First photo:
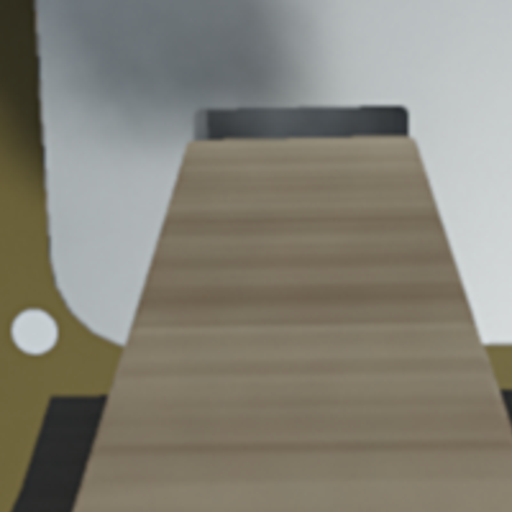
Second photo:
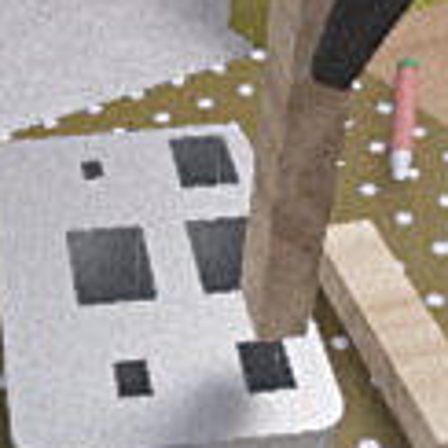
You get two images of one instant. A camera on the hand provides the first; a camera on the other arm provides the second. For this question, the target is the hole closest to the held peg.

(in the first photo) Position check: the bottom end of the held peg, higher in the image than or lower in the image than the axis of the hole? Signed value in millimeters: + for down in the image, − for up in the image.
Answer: -0.1

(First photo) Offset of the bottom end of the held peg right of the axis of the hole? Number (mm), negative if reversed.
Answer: 0.0

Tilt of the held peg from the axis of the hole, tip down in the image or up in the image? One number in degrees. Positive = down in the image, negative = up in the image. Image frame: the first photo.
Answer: 0
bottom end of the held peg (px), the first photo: [301, 215]
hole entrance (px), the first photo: [301, 179]
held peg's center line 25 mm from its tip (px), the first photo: [302, 269]
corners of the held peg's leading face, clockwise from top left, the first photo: [185, 140], [417, 136], [415, 287], [189, 291]
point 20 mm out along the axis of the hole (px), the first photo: [301, 214]
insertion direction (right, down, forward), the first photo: [0.04, -0.39, 0.92]
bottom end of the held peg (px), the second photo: [273, 312]
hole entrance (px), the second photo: [266, 365]
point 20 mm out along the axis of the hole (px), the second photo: [273, 315]
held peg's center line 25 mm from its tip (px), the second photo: [283, 241]
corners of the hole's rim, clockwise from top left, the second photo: [233, 341], [282, 336], [300, 389], [248, 394]
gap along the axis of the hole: 21.0 mm
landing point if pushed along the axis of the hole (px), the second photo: [266, 365]
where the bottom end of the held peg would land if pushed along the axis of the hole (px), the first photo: [301, 179]
